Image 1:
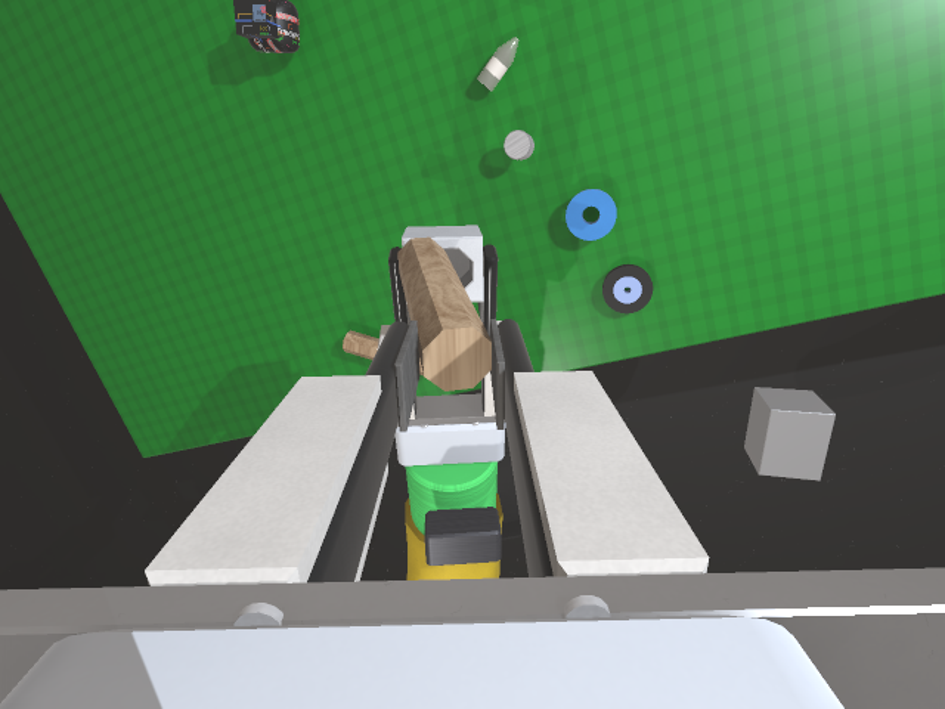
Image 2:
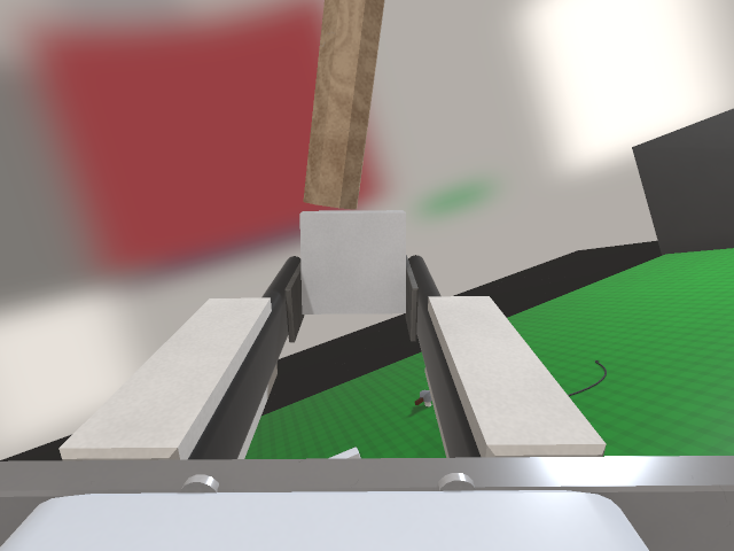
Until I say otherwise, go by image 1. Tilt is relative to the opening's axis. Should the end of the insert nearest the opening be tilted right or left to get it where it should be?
right
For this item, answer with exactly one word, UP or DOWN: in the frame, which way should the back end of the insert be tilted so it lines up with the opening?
UP
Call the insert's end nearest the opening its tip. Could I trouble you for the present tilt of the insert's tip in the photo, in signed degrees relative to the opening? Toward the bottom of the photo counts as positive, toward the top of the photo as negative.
-7°
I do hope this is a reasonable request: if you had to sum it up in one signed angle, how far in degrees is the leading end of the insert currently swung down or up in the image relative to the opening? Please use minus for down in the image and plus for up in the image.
+7°
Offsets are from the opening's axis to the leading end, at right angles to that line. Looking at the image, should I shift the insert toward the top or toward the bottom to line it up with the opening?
Shift it toward the bottom of the image.
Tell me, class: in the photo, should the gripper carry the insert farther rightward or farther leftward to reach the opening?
It should carry it farther rightward.
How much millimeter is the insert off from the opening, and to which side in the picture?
13.5 mm to the left
